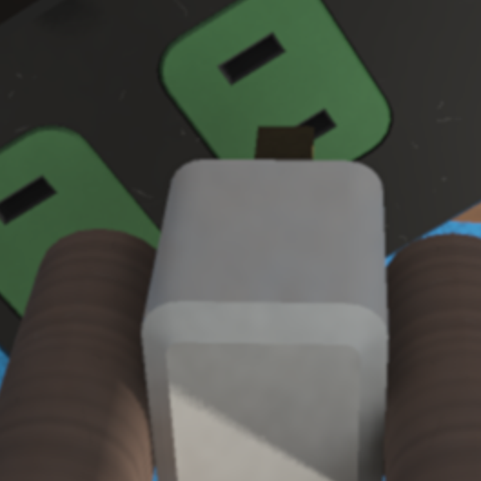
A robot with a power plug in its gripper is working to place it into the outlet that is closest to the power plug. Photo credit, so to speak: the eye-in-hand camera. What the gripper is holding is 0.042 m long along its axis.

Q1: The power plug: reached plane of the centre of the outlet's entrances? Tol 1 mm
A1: no
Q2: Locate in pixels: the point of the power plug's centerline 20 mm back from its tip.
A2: (278, 292)
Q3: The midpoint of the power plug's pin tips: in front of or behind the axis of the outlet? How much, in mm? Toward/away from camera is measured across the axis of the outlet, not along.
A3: 2 mm behind
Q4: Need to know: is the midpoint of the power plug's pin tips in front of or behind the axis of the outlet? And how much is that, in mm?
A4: 2 mm behind
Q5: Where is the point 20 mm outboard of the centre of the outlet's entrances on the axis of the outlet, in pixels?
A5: (304, 177)
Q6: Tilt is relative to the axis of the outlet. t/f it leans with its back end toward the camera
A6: false
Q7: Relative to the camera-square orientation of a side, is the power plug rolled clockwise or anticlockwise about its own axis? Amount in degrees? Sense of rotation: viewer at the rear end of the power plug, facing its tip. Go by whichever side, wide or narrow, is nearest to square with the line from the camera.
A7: 4° anticlockwise
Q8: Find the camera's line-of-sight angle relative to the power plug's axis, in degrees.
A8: 36
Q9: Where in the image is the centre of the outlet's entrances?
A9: (278, 96)
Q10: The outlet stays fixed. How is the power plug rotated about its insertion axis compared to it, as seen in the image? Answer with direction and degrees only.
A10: clockwise 30 degrees
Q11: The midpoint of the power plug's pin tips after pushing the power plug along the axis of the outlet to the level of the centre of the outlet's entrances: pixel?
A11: (268, 115)
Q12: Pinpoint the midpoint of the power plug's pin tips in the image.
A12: (287, 176)
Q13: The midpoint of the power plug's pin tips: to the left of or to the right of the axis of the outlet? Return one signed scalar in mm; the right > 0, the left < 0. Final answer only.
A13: -2
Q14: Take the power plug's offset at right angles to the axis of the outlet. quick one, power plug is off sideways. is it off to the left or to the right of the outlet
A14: to the left
